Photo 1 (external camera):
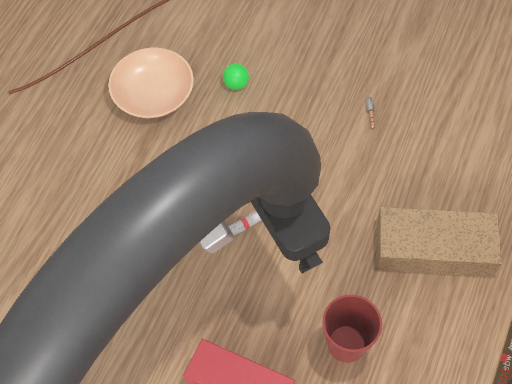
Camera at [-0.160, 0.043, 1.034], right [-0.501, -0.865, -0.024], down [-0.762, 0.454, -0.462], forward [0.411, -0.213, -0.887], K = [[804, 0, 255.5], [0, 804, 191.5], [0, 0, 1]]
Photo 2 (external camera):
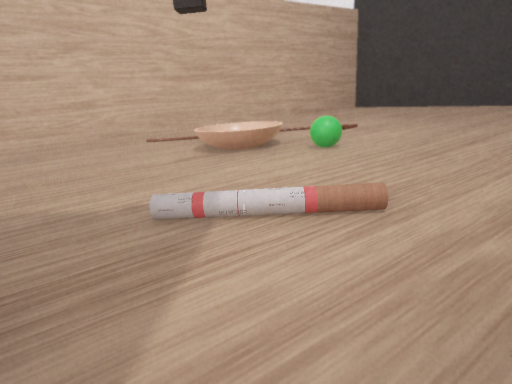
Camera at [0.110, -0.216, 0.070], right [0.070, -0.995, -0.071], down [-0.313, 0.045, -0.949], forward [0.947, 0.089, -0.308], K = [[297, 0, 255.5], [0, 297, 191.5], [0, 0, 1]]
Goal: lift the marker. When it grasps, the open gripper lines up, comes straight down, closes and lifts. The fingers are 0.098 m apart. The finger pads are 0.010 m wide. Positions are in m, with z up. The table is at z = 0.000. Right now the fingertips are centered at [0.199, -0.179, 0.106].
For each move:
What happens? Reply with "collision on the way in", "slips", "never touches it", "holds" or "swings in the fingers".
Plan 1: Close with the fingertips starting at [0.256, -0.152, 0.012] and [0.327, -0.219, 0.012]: slips
